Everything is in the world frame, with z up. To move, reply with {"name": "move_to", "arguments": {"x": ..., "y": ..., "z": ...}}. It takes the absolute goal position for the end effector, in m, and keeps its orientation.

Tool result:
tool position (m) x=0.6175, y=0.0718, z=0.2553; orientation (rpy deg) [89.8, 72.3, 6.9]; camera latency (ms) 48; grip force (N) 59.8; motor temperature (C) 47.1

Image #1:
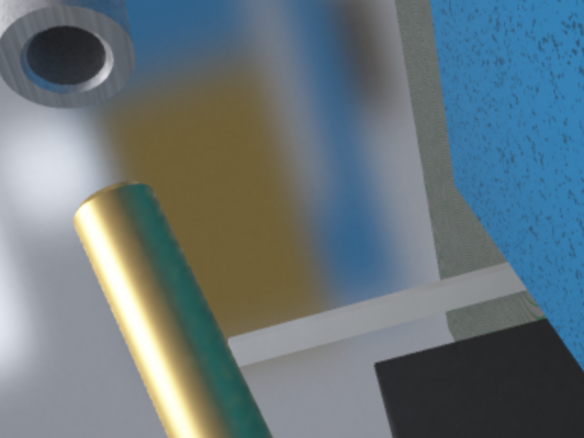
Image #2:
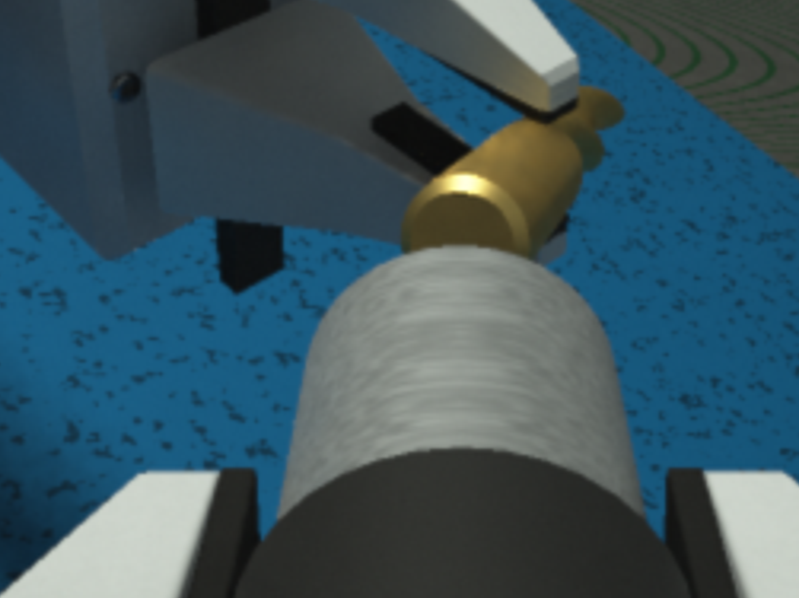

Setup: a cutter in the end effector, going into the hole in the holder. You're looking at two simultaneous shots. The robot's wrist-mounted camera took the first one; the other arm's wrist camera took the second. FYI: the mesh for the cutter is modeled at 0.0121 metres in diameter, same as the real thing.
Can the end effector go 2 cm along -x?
{"name": "move_to", "arguments": {"x": 0.5975, "y": 0.0718, "z": 0.2553}}
